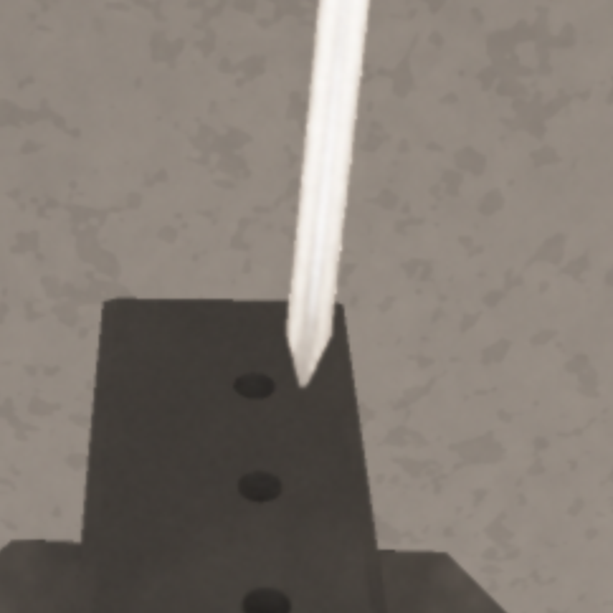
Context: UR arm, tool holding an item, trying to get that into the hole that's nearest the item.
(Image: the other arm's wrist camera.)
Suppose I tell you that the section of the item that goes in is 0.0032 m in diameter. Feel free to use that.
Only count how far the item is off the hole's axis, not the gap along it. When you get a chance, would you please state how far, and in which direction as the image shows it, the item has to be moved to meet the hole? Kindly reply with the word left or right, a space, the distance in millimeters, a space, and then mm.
left 2.9 mm
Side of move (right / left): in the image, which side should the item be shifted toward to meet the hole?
Left
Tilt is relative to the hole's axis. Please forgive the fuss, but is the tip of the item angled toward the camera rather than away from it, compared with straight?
Yes
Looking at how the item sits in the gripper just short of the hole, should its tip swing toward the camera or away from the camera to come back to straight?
Its tip should swing 2° away from the camera.
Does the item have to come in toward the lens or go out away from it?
in
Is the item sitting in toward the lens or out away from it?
out
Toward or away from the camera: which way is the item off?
Away from the camera
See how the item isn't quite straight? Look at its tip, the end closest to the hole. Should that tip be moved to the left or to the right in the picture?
Right
